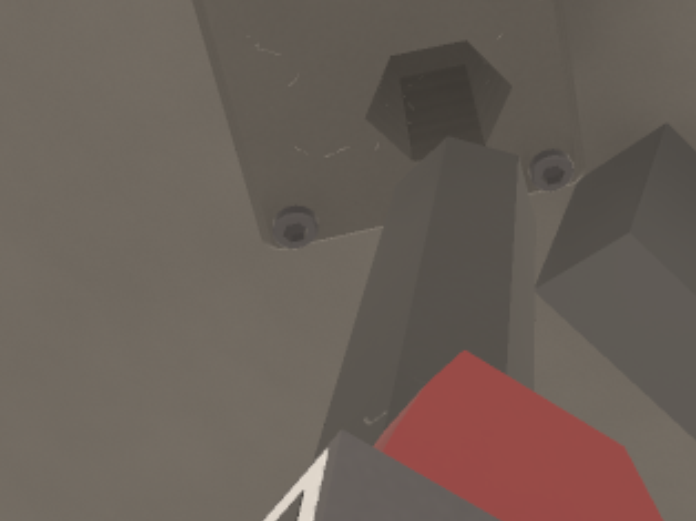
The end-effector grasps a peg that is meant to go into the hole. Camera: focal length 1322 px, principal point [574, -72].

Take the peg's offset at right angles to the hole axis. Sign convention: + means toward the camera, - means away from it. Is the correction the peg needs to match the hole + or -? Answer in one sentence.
The correction is +.

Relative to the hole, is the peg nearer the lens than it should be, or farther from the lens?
Farther

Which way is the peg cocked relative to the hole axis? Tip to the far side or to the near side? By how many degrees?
far side, 18°

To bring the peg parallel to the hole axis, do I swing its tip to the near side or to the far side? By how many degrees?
near side, 18°

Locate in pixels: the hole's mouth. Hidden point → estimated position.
[439, 102]

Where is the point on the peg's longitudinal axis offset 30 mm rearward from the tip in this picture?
[449, 311]

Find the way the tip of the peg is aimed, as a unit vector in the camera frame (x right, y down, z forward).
[-0.02, -0.18, 0.98]

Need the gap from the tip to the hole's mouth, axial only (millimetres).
21 mm

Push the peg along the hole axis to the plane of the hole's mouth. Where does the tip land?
[446, 109]

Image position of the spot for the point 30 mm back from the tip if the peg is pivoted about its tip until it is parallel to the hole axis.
[502, 375]
